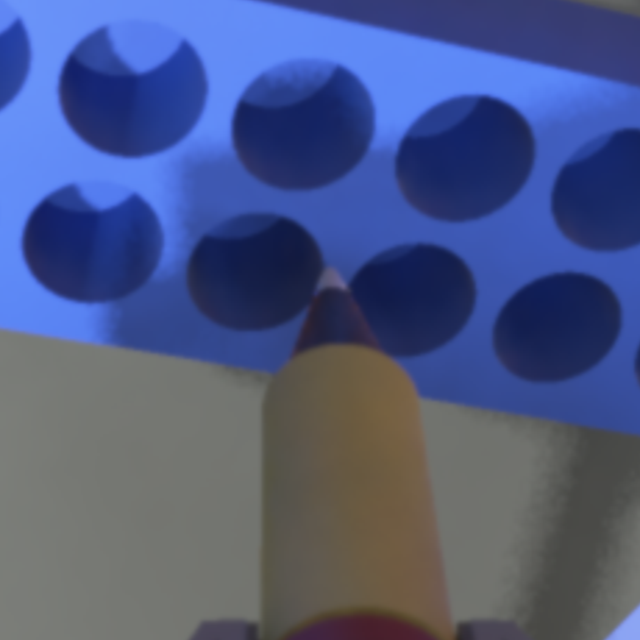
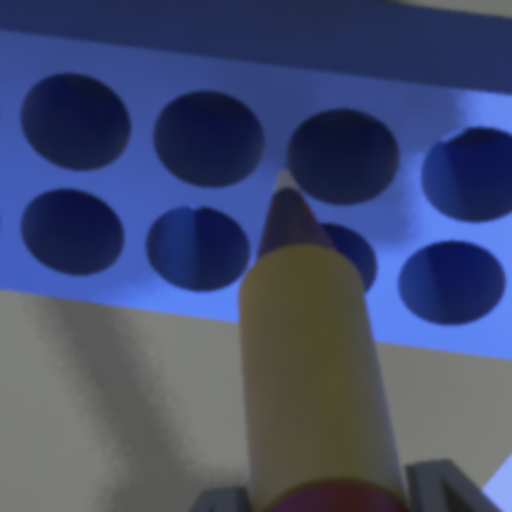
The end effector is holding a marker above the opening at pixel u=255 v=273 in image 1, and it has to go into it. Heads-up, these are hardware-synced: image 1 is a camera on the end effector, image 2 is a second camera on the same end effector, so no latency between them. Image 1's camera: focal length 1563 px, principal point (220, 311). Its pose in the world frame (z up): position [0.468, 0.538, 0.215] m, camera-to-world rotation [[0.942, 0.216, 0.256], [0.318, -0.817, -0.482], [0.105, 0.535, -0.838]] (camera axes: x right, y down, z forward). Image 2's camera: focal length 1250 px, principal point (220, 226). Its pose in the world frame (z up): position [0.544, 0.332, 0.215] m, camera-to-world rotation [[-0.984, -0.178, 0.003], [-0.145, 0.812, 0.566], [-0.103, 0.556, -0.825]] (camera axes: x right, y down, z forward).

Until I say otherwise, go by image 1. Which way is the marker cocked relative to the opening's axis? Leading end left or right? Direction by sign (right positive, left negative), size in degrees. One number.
7

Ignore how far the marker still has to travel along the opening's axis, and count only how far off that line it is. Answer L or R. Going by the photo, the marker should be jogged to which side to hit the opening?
L

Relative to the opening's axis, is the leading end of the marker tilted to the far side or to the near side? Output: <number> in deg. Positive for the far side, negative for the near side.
4

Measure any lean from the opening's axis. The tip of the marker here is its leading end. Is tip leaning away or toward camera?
away
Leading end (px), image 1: (330, 273)
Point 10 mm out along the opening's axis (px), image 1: (264, 312)
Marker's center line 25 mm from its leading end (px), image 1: (337, 371)
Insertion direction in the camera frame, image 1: [-0.11, -0.54, 0.84]
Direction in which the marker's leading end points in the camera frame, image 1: [0.02, -0.51, 0.86]
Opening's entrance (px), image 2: (342, 158)
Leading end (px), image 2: (283, 173)
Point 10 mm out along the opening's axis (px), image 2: (341, 189)
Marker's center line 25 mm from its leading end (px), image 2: (295, 261)
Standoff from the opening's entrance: 0.22 cm
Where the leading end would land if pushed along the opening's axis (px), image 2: (284, 167)
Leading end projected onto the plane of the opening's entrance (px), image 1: (327, 265)
